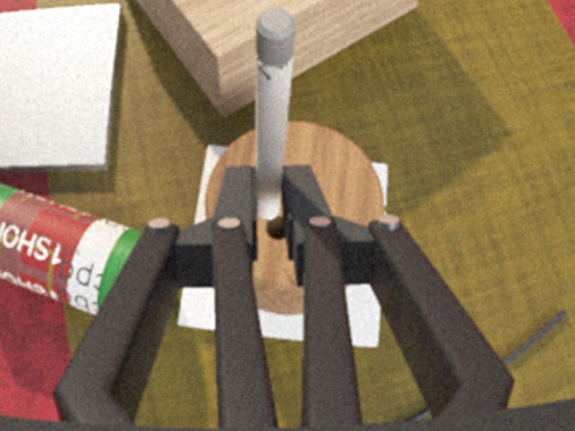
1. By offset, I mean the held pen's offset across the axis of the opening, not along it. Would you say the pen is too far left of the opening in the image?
Yes
